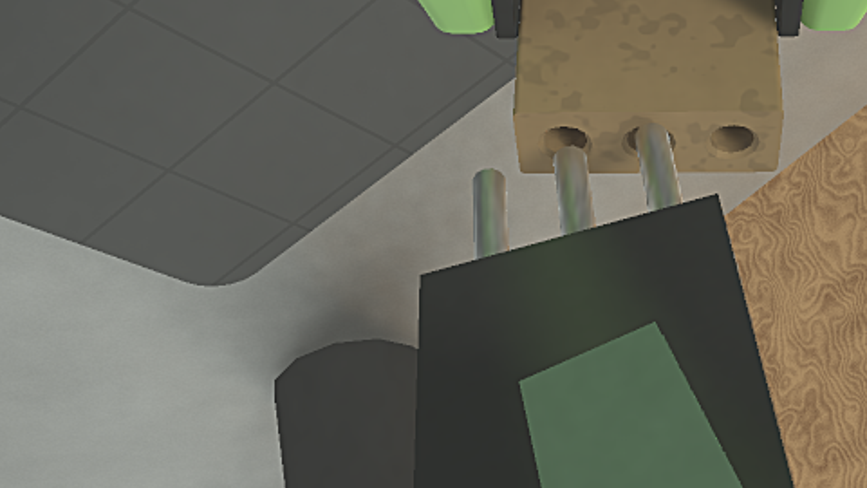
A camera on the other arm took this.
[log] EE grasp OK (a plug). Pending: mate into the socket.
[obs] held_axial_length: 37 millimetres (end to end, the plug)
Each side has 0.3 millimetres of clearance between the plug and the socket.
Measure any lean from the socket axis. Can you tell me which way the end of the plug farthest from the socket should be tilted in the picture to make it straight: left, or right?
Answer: Left
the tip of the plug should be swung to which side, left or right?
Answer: right
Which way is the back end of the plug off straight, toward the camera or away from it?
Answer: Toward the camera, by 17.7°.
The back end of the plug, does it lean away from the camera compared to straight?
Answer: No
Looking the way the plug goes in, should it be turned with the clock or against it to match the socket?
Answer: With it
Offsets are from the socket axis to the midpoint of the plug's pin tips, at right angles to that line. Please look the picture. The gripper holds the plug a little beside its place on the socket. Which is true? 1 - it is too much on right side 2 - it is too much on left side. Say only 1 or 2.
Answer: 2
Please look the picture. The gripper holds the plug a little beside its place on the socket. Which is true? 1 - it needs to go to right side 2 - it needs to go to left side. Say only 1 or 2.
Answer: 1
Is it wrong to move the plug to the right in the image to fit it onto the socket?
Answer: No
